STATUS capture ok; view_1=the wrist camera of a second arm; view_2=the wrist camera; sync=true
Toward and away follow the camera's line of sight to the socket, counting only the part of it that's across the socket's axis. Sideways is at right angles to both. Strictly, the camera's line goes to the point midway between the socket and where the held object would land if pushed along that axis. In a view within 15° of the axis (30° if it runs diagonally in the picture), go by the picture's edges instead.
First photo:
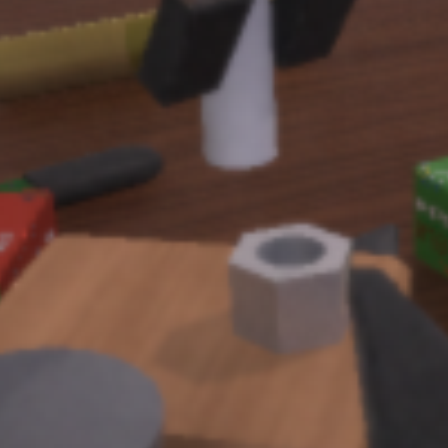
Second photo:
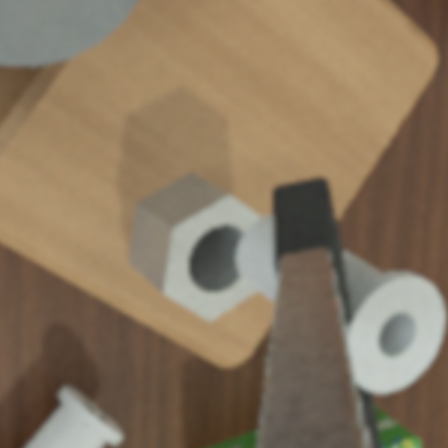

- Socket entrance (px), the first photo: [290, 251]
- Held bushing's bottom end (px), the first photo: [240, 154]
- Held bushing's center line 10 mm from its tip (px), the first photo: [237, 92]
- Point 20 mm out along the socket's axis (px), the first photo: [286, 137]
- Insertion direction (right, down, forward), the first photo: [0.04, 0.89, 0.46]
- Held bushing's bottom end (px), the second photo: [270, 250]
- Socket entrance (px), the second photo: [219, 258]
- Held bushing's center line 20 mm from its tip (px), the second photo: [348, 302]
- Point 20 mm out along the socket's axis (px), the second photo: [284, 305]
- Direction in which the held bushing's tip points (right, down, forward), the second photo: [-0.55, -0.20, 0.81]
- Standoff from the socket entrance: 20.0 mm
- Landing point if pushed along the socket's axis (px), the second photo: [205, 208]
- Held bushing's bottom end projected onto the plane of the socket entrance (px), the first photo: [247, 270]
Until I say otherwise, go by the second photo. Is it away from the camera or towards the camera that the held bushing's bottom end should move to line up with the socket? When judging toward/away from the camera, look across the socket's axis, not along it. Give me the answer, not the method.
Away
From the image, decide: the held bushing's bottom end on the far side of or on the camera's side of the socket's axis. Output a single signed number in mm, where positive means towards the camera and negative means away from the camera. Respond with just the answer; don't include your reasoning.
7.8
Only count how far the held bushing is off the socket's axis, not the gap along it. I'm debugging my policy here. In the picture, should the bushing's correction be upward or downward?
Downward
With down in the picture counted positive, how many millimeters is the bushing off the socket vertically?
-5.2 mm
